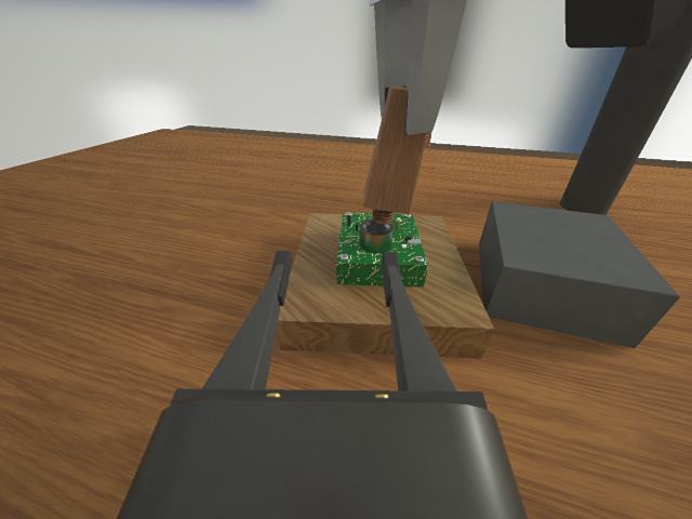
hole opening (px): (376, 226)
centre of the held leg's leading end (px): (381, 219)
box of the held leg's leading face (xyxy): [372, 215, 390, 224]
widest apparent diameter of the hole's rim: 22 px
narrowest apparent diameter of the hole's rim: 11 px
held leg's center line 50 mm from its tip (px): (397, 151)
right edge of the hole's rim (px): (387, 227)
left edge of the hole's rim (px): (365, 226)
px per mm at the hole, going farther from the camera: 0.6
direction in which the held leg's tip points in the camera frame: [-0.14, 0.81, 0.57]
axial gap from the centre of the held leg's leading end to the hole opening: 4.3 mm
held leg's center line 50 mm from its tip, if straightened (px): (386, 151)
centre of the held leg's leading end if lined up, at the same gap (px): (376, 221)
